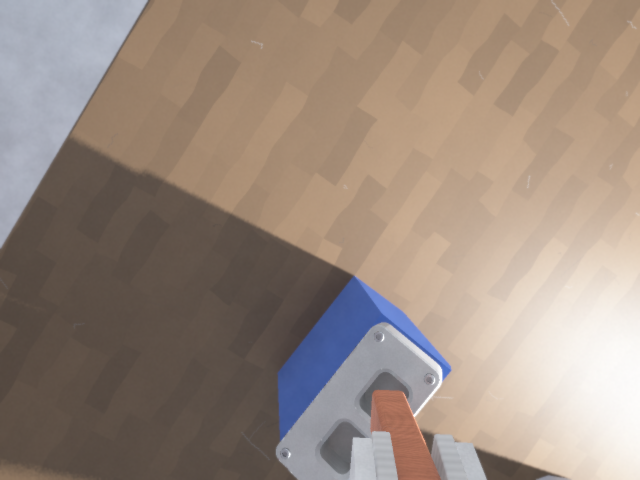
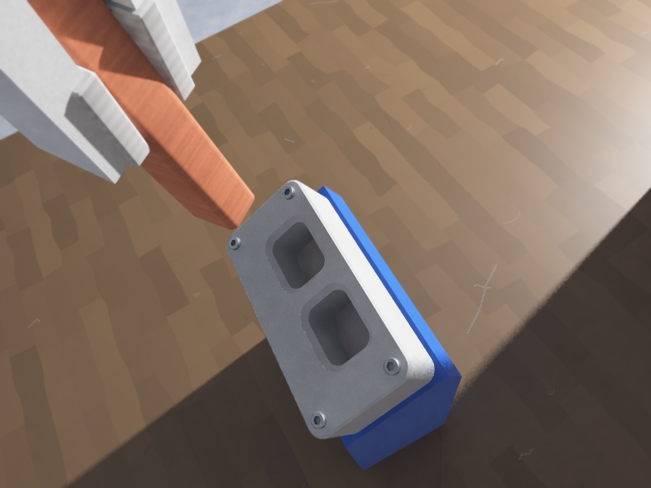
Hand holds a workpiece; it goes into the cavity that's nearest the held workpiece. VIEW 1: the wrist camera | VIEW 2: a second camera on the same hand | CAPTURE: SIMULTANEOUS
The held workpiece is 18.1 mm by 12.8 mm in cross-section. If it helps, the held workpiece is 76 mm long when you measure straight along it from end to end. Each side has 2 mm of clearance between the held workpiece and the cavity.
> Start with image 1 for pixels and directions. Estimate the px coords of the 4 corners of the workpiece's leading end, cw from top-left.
[373, 390], [403, 391], [401, 433], [370, 432]
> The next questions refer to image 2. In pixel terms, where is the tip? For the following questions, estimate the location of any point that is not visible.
[223, 205]
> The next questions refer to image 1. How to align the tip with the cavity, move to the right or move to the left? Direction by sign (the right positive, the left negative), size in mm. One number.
-6.1
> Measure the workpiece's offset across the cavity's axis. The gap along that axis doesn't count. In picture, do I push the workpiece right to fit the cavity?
No
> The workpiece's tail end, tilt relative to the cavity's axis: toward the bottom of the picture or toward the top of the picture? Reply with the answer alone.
down
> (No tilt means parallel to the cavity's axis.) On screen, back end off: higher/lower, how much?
Lower, 11.1°
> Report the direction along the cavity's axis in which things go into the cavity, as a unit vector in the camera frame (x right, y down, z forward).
[0.26, 0.11, 0.96]
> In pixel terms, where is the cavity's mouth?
[383, 399]
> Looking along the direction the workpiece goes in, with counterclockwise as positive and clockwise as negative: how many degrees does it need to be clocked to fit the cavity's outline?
-35.1°
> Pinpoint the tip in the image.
[387, 412]
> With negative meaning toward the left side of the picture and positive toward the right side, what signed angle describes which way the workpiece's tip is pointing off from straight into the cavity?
-14.5°
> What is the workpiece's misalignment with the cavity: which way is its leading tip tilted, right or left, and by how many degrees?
Left, 14.5 degrees
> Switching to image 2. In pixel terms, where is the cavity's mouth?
[294, 253]
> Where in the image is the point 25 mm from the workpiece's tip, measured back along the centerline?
[177, 155]
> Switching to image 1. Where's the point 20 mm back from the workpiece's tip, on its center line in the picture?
[395, 438]
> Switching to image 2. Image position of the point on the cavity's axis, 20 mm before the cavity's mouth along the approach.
[257, 239]
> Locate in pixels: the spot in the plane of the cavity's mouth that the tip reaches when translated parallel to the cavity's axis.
[292, 235]
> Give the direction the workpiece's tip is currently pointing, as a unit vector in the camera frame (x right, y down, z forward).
[0.28, 0.44, 0.86]
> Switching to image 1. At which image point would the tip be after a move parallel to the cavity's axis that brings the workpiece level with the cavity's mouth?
[396, 393]
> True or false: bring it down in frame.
True
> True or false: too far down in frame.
False
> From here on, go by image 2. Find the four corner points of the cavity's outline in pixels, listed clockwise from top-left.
[265, 245], [298, 215], [325, 262], [290, 292]
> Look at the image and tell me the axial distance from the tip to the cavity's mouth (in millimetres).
35.3
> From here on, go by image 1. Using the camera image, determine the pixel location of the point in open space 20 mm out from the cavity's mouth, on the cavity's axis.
[377, 409]
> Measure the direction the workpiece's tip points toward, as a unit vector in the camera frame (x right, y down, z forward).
[0.01, -0.08, 1.00]
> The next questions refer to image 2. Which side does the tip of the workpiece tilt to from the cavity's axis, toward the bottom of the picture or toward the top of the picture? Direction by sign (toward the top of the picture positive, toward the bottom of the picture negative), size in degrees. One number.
-15.8
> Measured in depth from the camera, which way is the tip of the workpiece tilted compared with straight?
Away from the camera
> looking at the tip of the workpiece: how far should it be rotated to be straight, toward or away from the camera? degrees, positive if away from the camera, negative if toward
-9.5°
